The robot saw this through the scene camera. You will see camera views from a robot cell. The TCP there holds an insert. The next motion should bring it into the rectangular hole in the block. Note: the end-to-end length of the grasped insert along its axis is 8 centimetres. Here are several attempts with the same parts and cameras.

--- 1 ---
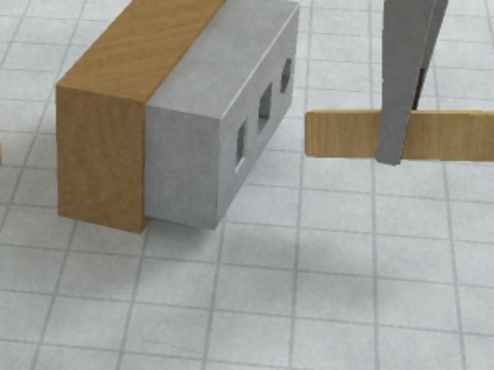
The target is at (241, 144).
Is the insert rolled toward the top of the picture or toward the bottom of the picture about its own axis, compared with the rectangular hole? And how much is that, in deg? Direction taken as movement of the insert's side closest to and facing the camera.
up, 21°
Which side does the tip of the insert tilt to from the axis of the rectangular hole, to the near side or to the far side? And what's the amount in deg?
far side, 5°
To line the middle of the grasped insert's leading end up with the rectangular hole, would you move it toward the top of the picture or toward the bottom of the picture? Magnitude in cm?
down, 1.02 cm
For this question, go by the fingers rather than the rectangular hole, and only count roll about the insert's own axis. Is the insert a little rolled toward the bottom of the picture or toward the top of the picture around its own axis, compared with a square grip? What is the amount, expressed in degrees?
up, 21°

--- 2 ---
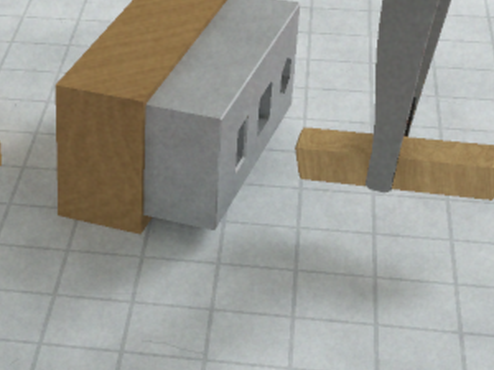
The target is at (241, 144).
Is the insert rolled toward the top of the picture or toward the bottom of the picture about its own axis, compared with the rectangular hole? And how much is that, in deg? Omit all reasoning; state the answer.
down, 17°
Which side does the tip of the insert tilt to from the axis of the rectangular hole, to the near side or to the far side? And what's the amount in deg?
far side, 3°
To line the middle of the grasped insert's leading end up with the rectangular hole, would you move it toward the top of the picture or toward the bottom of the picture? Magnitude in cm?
down, 0.12 cm
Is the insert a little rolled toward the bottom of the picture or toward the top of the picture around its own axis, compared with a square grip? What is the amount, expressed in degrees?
down, 17°

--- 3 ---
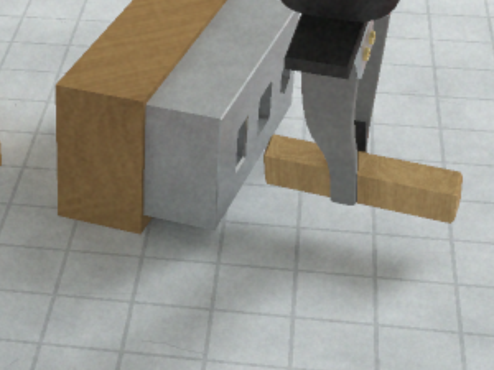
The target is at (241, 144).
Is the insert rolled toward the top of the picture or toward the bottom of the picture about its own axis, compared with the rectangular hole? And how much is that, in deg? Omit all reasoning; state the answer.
down, 21°
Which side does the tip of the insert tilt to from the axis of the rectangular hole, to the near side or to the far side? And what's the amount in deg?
far side, 1°
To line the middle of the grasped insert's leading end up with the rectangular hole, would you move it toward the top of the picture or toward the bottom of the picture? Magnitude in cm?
up, 0.37 cm
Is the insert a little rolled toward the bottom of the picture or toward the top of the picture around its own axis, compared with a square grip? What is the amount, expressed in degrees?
0°

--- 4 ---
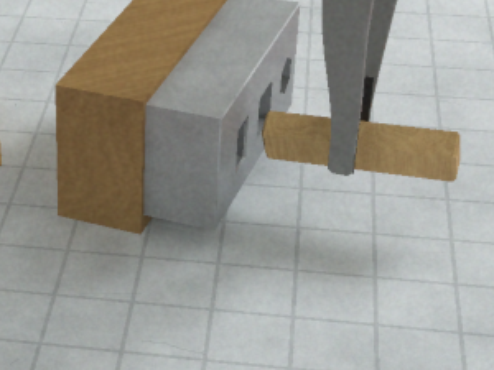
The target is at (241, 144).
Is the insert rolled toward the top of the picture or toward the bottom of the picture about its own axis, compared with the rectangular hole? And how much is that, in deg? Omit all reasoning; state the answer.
down, 28°
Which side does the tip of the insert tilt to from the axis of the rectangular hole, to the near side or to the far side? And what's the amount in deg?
0°
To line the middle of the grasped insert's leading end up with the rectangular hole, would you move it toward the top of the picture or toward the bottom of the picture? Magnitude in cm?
down, 0.63 cm
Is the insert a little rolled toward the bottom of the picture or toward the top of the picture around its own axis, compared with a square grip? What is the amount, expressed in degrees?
down, 28°

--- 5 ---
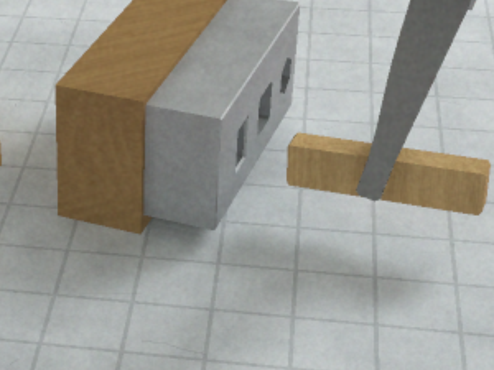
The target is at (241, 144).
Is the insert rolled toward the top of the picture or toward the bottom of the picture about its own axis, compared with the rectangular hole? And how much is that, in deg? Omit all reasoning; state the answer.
up, 2°
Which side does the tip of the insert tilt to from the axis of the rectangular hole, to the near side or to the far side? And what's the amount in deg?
far side, 2°
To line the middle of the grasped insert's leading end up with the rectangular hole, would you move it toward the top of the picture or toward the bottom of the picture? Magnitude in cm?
up, 0.17 cm
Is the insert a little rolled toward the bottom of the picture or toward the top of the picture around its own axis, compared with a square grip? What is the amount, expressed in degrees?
up, 2°

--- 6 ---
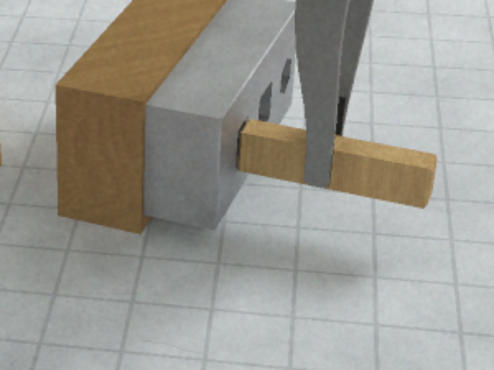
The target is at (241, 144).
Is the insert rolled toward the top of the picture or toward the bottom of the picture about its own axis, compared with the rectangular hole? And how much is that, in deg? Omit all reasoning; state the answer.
0°
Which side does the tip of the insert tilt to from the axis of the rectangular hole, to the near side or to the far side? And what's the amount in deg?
0°
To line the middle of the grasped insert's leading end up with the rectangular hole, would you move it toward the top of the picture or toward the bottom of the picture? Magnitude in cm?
0.00 cm
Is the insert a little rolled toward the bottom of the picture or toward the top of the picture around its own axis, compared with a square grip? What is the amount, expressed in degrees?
0°
